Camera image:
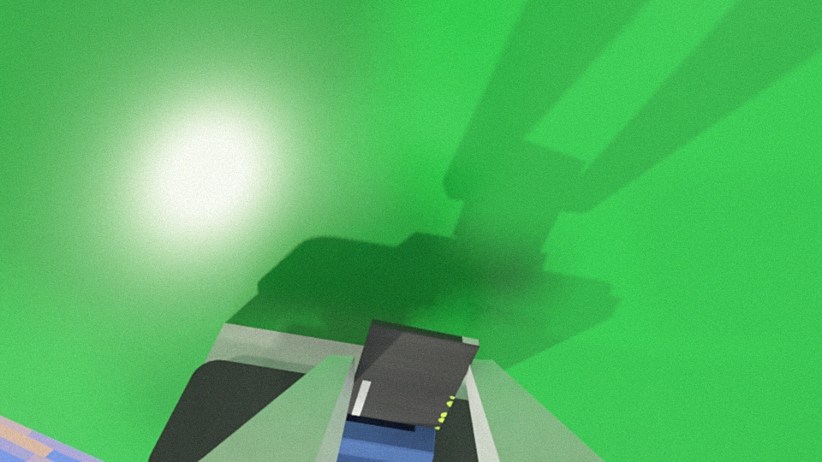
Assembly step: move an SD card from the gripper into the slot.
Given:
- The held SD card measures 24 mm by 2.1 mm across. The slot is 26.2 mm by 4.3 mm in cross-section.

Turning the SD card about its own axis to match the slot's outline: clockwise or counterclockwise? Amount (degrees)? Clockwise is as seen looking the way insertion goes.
clockwise, 4°
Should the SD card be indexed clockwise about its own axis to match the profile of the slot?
yes
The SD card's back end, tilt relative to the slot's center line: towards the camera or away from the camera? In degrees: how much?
away, 1°
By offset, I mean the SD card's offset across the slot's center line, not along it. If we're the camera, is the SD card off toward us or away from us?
toward us
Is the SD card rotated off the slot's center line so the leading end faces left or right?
left
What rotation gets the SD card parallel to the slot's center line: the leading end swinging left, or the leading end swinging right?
right
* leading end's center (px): (392, 418)
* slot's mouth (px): (365, 416)
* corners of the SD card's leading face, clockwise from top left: (345, 406), (438, 422), (438, 429), (344, 413)
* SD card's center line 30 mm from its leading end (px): (424, 338)
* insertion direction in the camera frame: [-0.13, 0.79, 0.60]
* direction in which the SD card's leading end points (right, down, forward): [-0.25, 0.77, 0.58]
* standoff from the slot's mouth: 2.9 mm
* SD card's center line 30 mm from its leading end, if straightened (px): (407, 336)
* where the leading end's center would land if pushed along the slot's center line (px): (390, 424)
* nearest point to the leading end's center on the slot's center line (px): (366, 409)
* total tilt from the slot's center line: 7°
